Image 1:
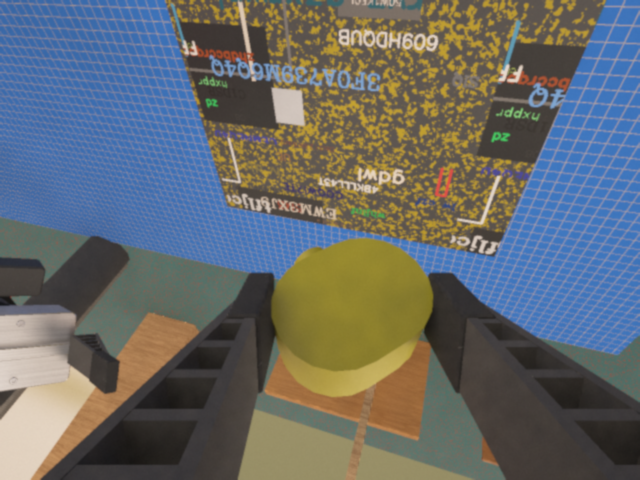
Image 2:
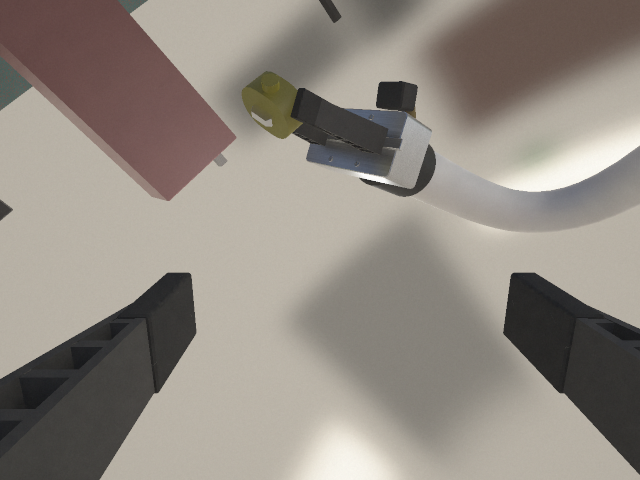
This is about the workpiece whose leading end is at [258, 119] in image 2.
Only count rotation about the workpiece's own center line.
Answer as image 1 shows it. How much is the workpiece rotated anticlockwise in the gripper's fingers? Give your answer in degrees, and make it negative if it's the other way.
32

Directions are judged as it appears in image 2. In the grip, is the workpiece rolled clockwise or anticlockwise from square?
Clockwise

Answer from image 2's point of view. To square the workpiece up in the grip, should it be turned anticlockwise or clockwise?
Anticlockwise

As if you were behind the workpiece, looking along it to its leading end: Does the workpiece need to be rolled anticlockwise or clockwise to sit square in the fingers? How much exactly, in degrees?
Clockwise, 32 degrees
